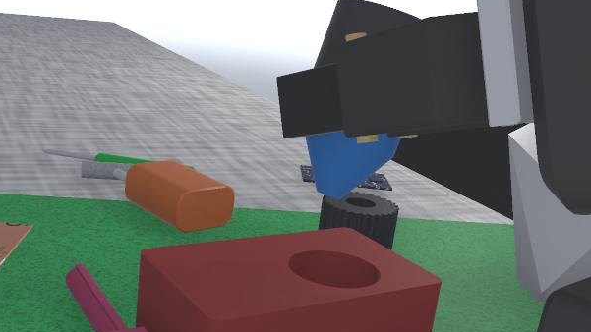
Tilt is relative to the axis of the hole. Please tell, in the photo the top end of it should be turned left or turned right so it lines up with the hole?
left

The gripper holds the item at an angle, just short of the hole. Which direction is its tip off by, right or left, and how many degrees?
Left, 12 degrees

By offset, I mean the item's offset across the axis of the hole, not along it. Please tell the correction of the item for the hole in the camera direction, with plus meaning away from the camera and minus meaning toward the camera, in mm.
+11 mm

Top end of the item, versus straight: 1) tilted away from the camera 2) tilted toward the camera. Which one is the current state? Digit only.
1

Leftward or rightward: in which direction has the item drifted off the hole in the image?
Leftward

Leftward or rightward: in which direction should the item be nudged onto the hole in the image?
Rightward
